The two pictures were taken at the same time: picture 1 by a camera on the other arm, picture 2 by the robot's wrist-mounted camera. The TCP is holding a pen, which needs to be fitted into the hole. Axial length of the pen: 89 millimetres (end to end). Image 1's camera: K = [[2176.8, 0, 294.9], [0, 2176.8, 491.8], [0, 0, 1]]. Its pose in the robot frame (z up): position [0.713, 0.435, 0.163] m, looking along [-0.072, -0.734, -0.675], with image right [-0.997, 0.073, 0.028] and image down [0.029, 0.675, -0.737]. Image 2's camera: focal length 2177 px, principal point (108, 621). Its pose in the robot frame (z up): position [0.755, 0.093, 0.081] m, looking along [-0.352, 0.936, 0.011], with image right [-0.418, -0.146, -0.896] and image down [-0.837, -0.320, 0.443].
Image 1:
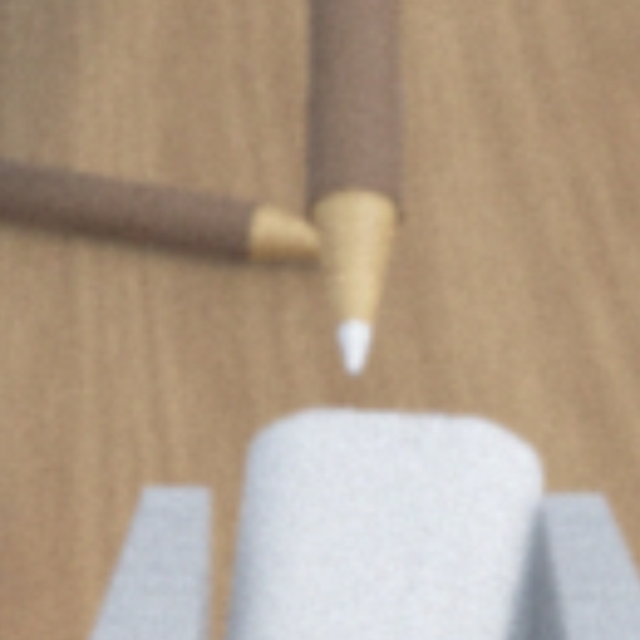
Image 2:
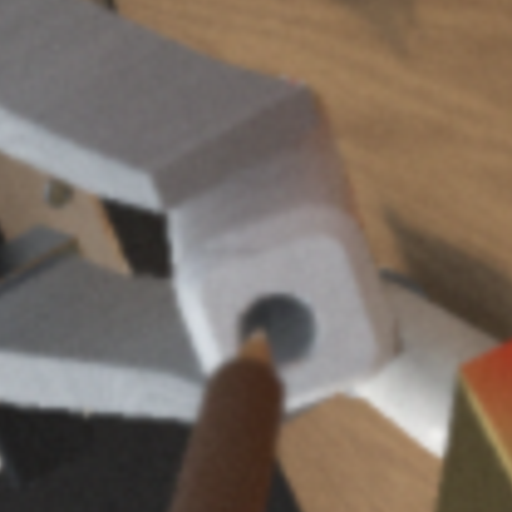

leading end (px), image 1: (353, 371)
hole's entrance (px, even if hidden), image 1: (403, 468)
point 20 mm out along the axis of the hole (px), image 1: (419, 267)
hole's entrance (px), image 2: (277, 332)
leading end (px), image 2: (260, 333)
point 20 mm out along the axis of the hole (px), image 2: (294, 420)
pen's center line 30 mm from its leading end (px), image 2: (227, 471)
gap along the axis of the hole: 8.1 mm
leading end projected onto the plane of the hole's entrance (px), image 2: (254, 300)
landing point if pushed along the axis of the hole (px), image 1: (345, 455)
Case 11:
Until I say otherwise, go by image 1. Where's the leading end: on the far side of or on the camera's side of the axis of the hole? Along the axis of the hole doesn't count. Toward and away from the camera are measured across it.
camera's side
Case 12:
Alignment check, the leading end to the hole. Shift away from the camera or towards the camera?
away
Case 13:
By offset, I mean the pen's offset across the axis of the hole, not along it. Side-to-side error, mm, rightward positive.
-4.4 mm
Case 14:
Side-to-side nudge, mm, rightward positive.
4.4 mm
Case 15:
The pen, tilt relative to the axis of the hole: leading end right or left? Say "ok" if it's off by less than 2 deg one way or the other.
right
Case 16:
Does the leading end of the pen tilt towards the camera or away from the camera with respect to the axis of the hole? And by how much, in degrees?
away, 9 deg
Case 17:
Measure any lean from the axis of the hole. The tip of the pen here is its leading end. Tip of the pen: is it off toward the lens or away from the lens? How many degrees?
Away from the lens, 9°
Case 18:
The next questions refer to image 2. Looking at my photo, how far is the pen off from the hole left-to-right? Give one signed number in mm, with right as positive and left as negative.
-1.8 mm
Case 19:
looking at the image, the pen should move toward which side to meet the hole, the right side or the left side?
the right side
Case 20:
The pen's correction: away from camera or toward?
Away from the camera.
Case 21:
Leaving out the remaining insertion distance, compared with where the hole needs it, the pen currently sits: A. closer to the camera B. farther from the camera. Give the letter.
A
